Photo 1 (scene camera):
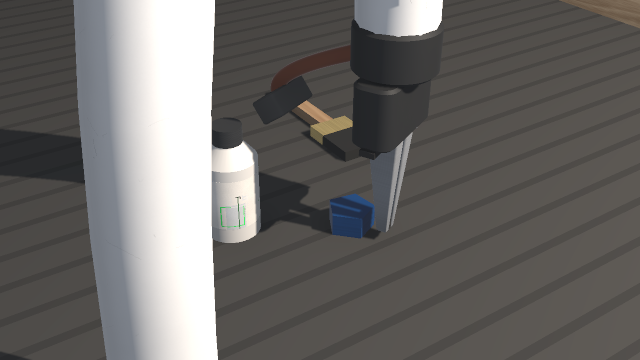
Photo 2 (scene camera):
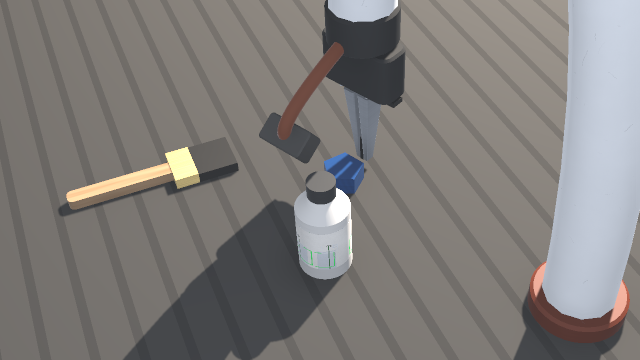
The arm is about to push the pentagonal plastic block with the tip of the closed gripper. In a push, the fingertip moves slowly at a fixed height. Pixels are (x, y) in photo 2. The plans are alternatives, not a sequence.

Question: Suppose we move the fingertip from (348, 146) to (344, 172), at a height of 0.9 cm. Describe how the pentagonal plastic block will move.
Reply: It slides along with almost no turn.

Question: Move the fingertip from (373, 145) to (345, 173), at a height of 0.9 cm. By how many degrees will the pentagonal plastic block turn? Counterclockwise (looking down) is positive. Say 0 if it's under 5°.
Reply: 0
